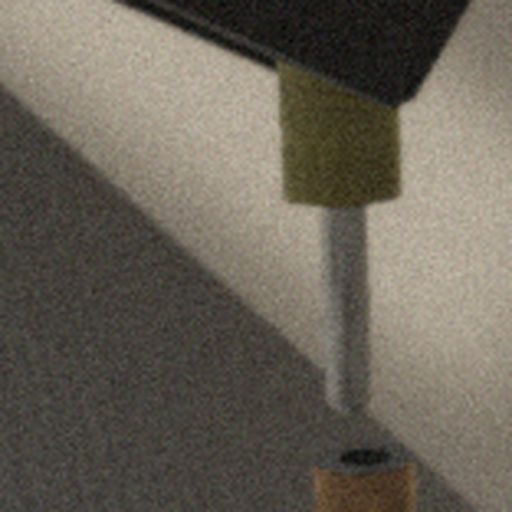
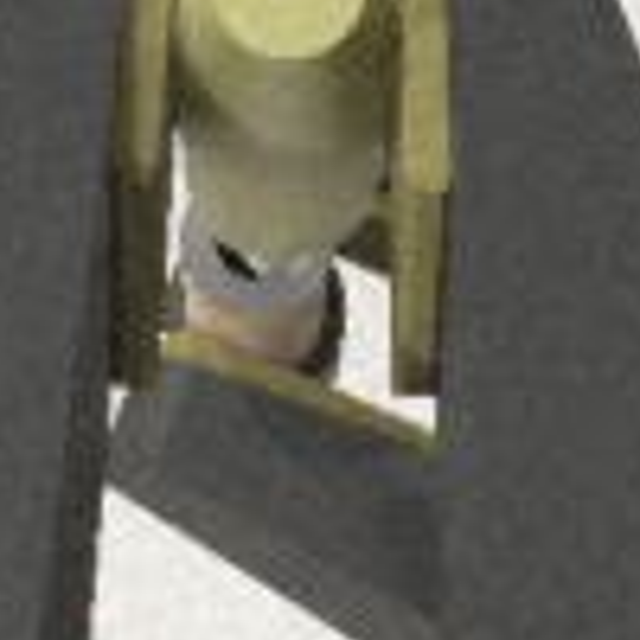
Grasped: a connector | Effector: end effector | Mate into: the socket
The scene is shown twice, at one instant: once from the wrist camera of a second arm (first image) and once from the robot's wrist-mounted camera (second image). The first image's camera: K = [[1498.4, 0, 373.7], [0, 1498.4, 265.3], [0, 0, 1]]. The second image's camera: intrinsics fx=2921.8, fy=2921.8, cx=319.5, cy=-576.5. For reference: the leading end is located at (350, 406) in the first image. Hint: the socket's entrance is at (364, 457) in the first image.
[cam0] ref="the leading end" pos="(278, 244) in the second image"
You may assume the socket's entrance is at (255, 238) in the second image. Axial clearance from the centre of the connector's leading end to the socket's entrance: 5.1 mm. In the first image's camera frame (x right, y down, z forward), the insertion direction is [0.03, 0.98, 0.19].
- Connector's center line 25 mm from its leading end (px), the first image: (339, 112)

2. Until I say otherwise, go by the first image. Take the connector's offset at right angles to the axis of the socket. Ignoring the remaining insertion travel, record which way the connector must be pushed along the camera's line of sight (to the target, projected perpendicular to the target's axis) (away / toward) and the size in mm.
Away, 2 mm

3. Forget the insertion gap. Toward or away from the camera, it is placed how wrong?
Too much toward the camera
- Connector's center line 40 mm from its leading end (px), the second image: (286, 31)
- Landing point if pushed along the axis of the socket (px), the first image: (352, 464)

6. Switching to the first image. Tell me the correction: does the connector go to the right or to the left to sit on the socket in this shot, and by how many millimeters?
To the right, 1 millimeter

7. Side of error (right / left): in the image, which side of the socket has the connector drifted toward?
Left
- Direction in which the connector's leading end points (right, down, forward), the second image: [-0.02, 0.48, 0.88]
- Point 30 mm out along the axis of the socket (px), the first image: (352, 112)
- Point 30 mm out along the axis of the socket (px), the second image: (255, 93)
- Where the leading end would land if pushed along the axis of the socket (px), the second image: (277, 265)

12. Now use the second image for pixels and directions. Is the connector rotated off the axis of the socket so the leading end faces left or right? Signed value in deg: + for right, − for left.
0
